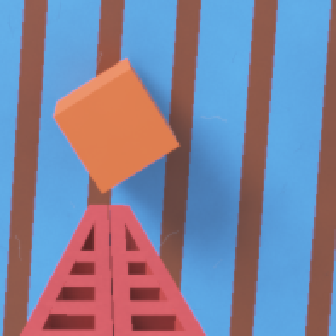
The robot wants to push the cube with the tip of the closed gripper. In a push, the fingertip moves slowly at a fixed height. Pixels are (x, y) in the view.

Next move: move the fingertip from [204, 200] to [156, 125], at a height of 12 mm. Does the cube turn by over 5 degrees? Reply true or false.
true
